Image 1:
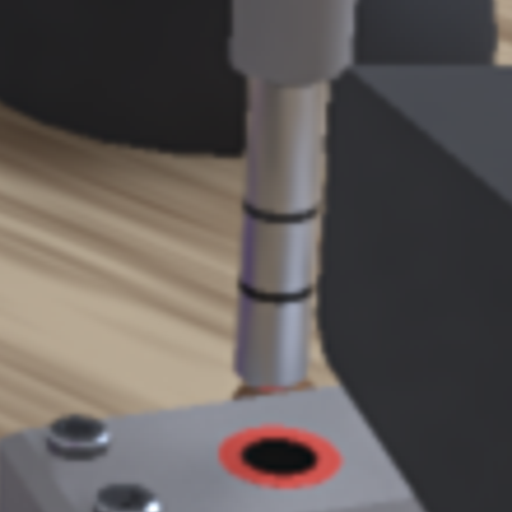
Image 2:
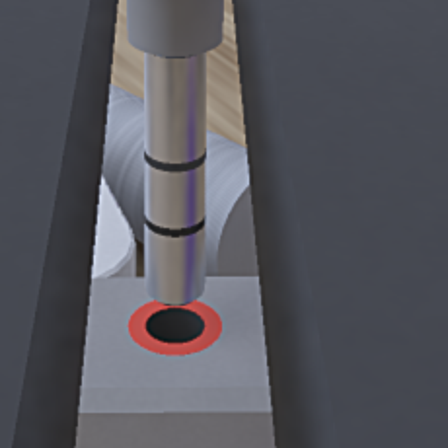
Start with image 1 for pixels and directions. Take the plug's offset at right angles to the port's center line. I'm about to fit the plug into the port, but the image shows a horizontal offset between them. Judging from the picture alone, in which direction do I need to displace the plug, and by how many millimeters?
Right, 1 mm.

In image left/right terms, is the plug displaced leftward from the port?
Yes

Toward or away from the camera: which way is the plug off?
Away from the camera
